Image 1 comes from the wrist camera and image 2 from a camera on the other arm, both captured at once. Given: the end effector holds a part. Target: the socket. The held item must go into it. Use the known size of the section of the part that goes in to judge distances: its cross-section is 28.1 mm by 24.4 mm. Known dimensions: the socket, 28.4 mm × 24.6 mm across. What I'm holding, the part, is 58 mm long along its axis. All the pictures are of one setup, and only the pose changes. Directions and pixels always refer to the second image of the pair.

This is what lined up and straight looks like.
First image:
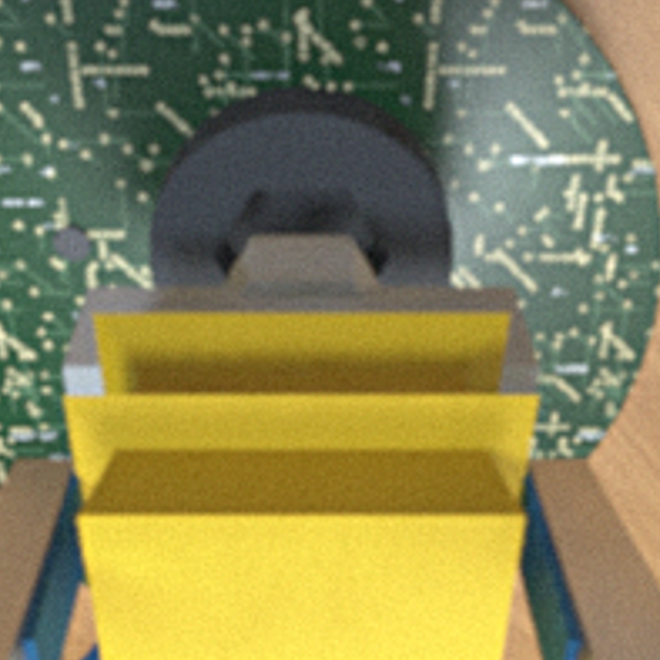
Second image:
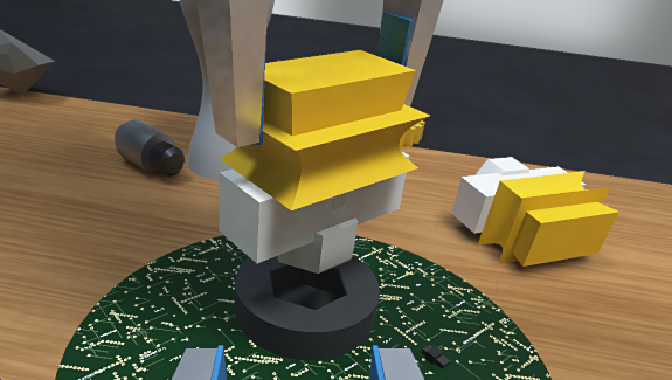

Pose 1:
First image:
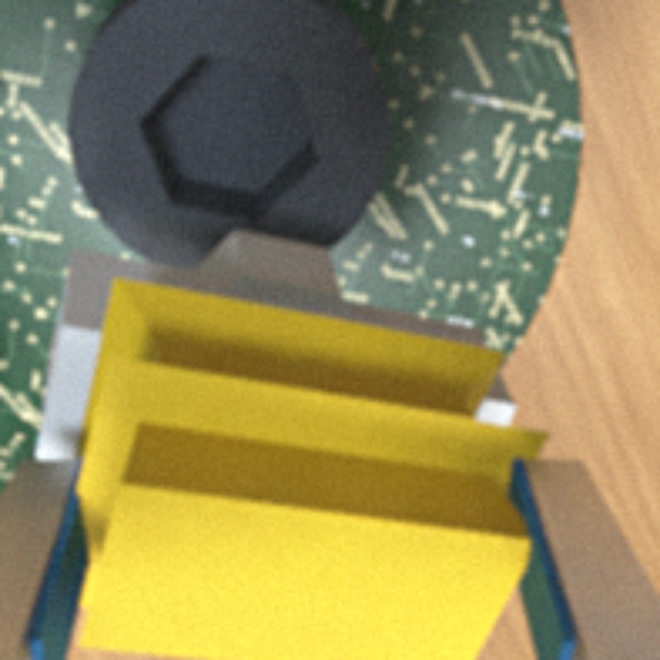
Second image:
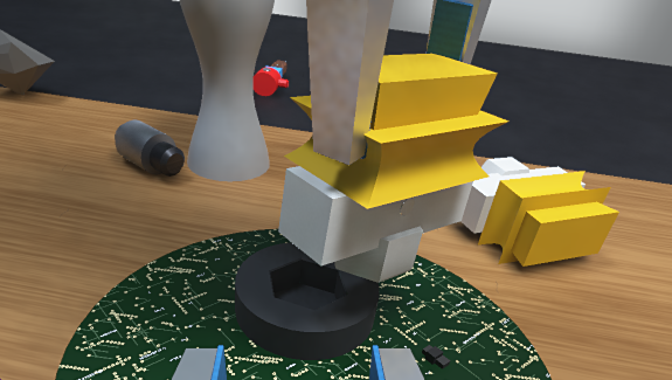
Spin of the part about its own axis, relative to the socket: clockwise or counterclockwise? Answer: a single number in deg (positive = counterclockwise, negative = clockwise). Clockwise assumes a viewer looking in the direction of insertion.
-2
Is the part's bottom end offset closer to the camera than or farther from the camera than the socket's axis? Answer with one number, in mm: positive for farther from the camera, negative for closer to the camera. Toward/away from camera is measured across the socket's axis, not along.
-6.0
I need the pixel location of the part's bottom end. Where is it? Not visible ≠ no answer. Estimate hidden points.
(368, 258)
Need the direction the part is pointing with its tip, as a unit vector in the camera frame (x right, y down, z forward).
[-0.11, 0.82, 0.57]

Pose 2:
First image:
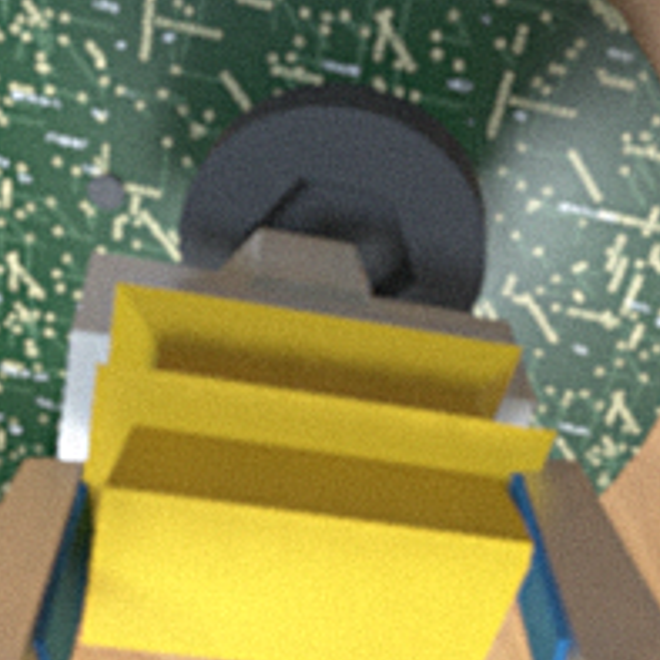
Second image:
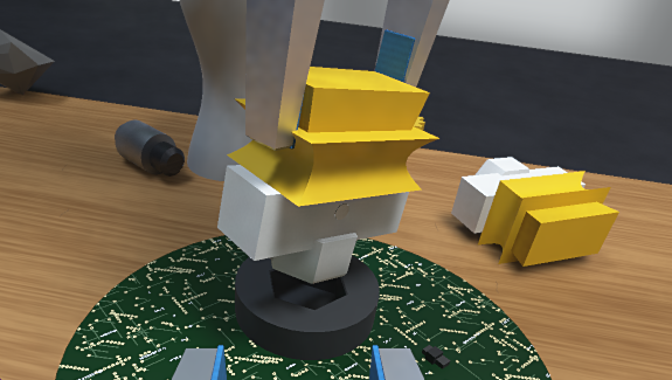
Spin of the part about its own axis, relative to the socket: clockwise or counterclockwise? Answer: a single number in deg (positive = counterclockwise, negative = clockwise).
-1
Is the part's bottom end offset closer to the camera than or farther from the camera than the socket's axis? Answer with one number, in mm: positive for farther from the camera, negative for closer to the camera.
-4.8
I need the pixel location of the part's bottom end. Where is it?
(305, 261)
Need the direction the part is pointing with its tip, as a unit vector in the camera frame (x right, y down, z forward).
[-0.19, 0.83, 0.52]

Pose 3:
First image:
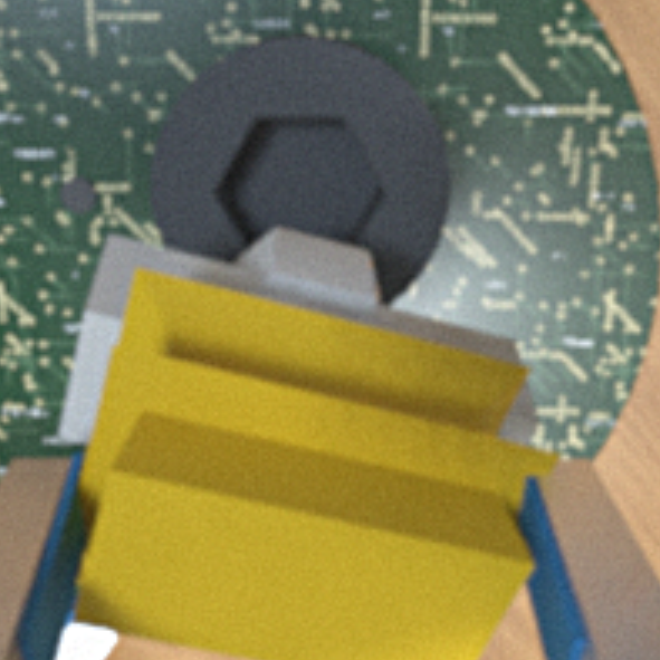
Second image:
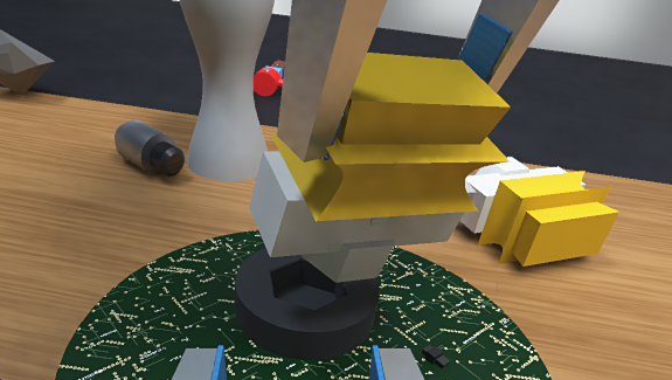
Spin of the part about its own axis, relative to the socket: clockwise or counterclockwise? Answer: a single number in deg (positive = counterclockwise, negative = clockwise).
-17
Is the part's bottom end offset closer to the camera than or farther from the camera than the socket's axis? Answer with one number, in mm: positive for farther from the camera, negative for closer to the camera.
-8.7
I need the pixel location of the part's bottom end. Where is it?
(340, 252)
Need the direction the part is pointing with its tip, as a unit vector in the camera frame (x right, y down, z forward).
[-0.23, 0.66, 0.71]

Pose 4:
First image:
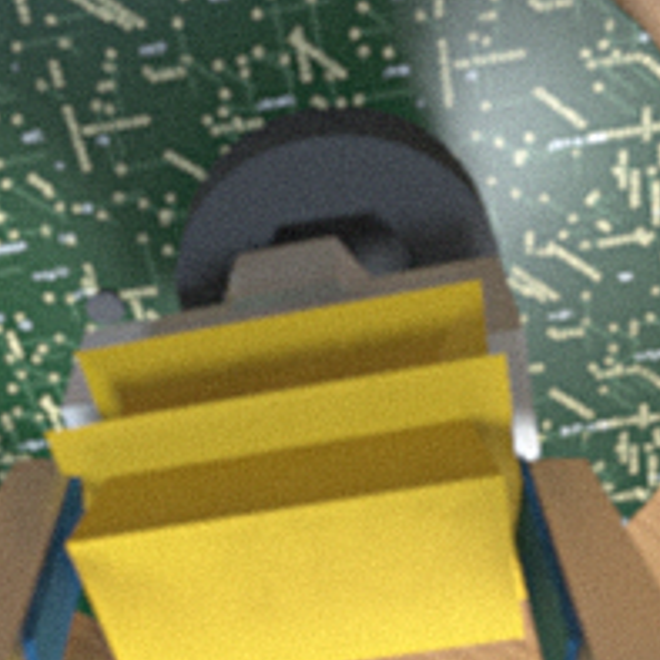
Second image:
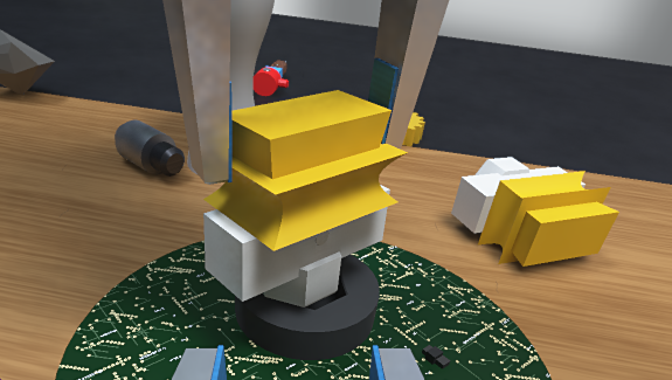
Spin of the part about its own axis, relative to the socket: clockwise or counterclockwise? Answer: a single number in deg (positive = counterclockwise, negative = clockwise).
1
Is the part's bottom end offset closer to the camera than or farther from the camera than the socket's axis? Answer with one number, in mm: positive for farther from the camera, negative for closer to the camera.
-4.8
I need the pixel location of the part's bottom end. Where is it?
(297, 282)
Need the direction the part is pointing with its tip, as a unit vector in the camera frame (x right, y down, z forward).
[-0.05, 0.81, 0.59]

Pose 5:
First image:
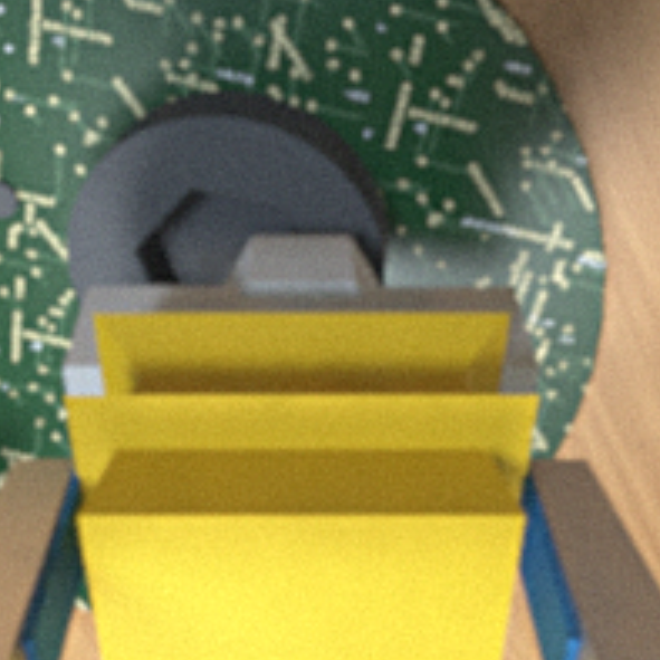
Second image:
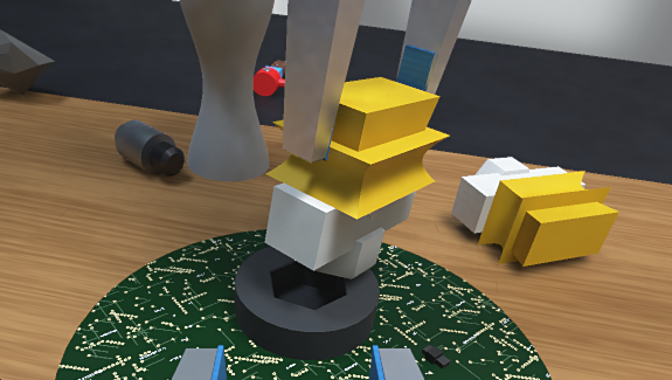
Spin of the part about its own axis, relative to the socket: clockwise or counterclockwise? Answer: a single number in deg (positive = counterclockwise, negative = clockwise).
12
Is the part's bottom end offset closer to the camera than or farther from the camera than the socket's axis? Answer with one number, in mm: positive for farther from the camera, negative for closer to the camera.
9.4
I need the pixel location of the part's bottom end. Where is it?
(336, 257)
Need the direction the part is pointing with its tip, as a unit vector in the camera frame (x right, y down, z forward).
[-0.16, 0.82, 0.55]
